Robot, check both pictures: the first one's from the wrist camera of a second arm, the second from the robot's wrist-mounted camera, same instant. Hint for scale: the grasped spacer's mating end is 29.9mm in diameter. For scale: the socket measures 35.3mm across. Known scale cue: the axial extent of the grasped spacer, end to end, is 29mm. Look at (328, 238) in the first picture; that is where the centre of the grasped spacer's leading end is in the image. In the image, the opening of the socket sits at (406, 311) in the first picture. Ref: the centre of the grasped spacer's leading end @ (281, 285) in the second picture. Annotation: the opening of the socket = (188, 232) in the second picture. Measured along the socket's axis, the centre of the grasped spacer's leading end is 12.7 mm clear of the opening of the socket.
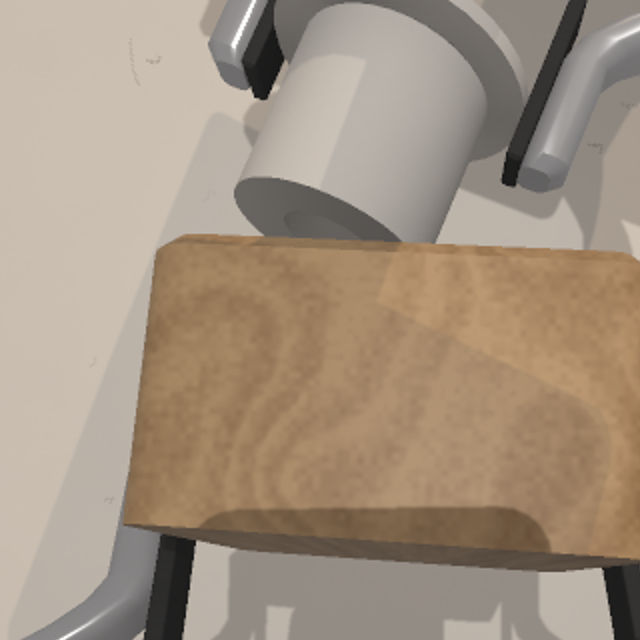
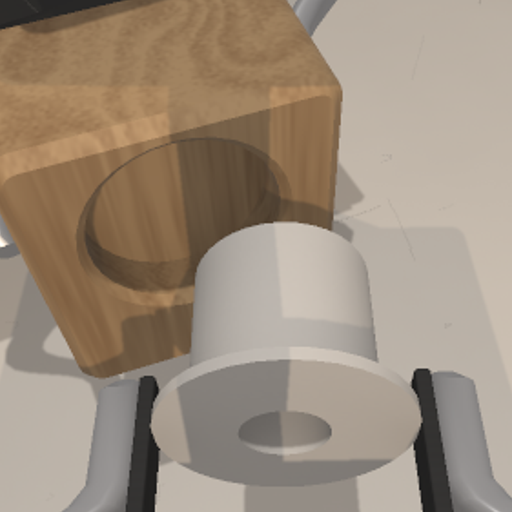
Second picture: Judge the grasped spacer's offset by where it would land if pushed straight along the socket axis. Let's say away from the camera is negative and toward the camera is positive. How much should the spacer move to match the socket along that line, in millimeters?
+7.5 mm

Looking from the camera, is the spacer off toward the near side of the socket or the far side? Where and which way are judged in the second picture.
Far side

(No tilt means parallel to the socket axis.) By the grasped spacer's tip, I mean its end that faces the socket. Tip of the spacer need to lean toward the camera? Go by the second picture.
Yes

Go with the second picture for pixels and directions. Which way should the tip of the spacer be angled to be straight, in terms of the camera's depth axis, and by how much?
Toward the camera, 5.1°

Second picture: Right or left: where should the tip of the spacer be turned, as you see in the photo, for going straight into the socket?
left

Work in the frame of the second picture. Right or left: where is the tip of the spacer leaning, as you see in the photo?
right

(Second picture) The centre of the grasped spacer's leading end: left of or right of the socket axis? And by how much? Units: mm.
Right, 11.4 mm
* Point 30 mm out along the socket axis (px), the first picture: (420, 112)
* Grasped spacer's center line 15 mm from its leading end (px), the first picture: (366, 149)
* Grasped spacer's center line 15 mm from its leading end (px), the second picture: (282, 356)
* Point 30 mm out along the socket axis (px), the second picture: (240, 369)
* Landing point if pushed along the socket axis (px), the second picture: (258, 234)
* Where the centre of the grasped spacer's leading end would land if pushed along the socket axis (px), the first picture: (321, 320)

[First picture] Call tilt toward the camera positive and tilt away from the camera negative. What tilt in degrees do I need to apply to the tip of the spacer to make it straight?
+3.6°

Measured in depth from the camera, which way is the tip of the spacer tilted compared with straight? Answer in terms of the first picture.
Away from the camera
